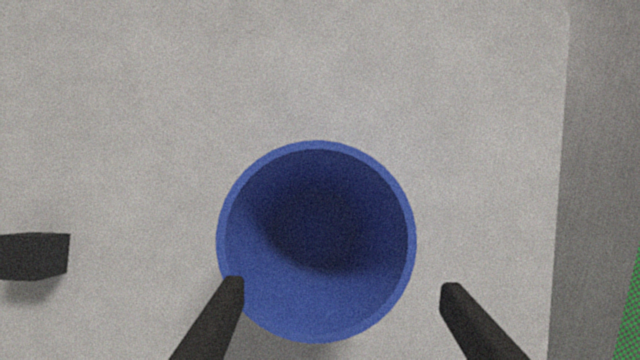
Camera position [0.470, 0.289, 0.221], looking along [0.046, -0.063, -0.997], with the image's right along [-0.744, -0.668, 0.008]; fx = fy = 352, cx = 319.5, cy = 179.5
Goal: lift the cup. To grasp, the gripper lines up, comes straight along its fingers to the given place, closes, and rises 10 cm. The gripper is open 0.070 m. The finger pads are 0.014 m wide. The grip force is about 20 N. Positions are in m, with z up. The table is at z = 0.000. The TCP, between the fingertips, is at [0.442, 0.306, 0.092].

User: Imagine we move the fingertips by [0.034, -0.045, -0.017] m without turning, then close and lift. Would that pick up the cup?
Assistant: No.

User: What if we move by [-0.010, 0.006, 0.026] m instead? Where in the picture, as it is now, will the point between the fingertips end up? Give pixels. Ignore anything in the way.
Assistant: [360, 356]

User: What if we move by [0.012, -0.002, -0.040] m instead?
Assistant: [320, 253]
